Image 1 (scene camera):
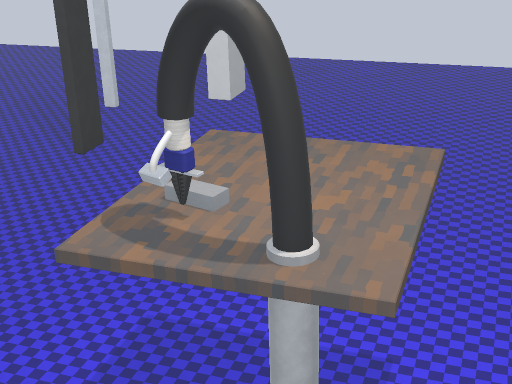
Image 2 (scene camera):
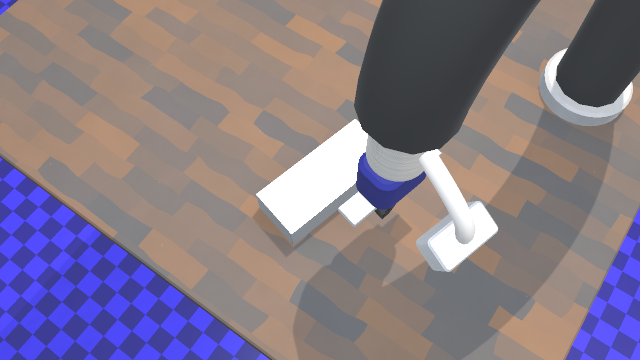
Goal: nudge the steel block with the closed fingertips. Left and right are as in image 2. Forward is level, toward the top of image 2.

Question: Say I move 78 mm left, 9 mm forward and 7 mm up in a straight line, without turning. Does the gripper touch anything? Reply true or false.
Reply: true
